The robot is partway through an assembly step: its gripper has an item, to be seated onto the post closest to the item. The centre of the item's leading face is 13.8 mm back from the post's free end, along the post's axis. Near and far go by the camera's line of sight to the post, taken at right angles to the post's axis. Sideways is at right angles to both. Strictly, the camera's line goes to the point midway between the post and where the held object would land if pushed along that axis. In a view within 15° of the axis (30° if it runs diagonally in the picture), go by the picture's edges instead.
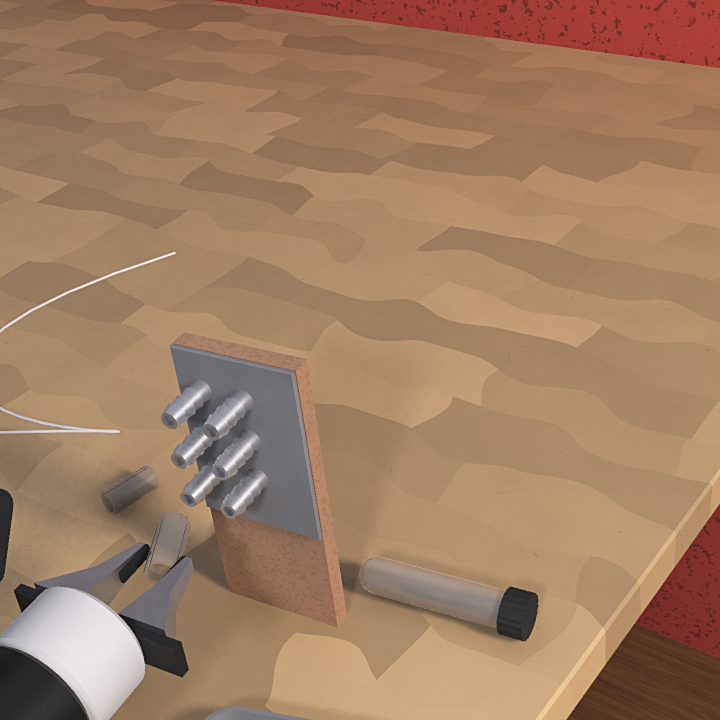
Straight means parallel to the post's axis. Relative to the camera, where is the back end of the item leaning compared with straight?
Toward the camera

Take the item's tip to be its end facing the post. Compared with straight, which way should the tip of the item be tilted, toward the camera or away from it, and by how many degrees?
Toward the camera, 16°

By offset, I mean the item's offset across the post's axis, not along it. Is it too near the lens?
No

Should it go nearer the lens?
Yes

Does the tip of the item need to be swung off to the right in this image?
Yes.

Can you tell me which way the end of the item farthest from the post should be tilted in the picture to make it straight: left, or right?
Left

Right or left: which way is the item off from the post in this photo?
It's off to the right.

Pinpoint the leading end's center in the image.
(174, 523)

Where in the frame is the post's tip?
(188, 499)

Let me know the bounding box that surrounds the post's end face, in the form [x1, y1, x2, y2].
[180, 491, 195, 506]

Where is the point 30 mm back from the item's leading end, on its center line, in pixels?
(163, 564)

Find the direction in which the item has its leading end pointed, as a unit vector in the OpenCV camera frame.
[0.06, -0.58, 0.82]

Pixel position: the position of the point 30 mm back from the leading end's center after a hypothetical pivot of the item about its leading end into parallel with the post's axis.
(139, 560)

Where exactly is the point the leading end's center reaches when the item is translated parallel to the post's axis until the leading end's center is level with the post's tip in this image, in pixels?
(189, 506)
